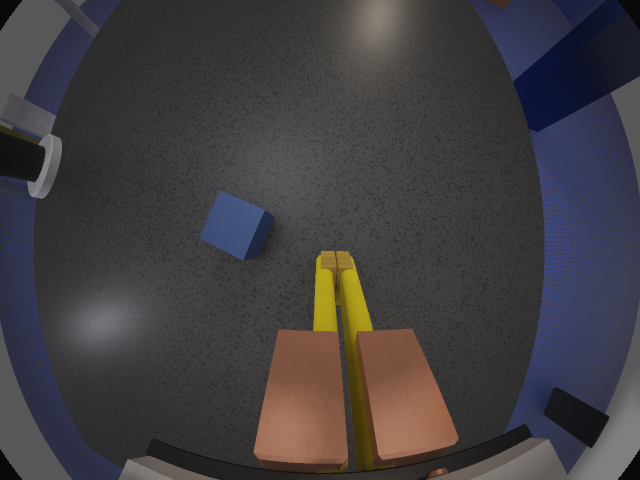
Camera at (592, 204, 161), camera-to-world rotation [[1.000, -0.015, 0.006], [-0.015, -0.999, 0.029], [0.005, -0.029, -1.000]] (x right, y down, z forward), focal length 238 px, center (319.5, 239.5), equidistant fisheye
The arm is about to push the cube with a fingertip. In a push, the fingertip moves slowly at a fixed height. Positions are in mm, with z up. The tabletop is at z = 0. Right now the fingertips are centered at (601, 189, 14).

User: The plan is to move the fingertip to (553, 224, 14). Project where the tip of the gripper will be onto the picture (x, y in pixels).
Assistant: (256, 215)

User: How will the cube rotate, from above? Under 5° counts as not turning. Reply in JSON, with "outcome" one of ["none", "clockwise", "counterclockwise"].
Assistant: {"outcome": "counterclockwise"}

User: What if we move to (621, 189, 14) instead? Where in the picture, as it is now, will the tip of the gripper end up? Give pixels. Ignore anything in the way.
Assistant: (365, 268)
